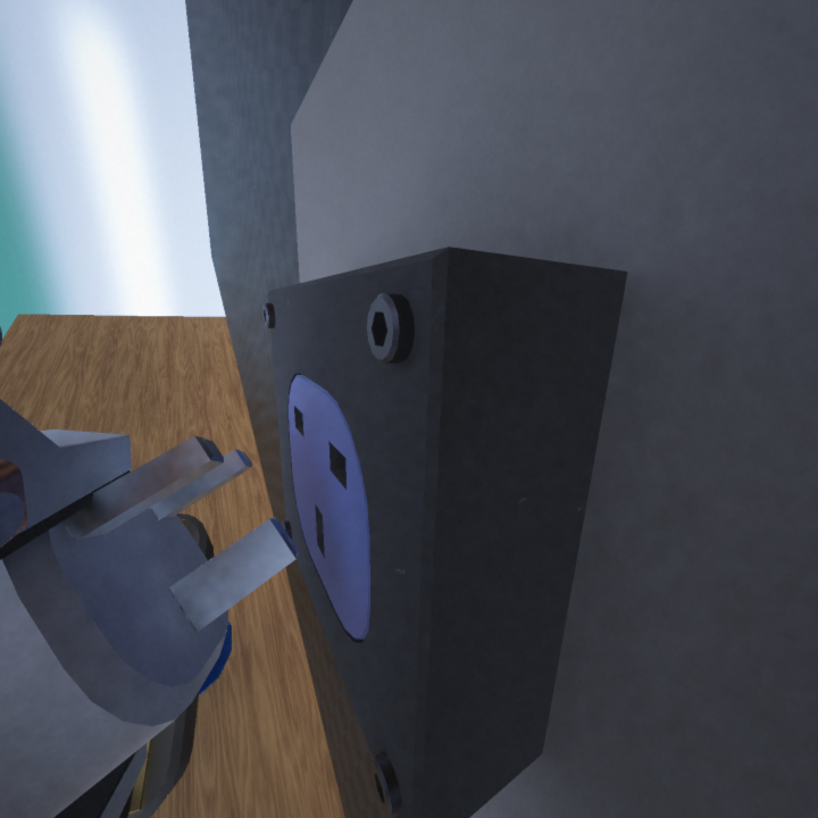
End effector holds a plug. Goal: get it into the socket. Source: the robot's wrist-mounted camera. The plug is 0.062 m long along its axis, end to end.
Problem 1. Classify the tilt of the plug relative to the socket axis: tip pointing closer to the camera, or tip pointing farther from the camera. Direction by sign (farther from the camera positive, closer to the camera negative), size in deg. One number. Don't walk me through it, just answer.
-15
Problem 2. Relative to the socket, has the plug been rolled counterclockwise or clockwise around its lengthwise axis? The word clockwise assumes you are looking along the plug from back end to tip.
counterclockwise
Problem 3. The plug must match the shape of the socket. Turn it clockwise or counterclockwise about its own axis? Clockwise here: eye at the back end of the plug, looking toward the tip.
clockwise
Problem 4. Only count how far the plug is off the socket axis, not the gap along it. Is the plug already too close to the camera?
No
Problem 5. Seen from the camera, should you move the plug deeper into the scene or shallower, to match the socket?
Shallower
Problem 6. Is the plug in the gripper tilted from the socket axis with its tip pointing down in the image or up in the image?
up
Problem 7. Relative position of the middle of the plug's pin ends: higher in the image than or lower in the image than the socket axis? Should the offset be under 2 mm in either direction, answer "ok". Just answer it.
ok
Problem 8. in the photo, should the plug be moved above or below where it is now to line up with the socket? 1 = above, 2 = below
2
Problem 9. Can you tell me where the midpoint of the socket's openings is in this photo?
(317, 492)
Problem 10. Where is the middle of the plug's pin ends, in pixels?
(262, 498)
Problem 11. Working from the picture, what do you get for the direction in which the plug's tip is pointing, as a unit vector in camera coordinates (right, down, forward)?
[0.79, -0.53, 0.30]
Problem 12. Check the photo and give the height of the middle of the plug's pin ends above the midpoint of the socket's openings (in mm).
8.1 mm
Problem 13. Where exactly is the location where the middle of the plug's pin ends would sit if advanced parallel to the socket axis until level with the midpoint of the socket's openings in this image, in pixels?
(309, 488)
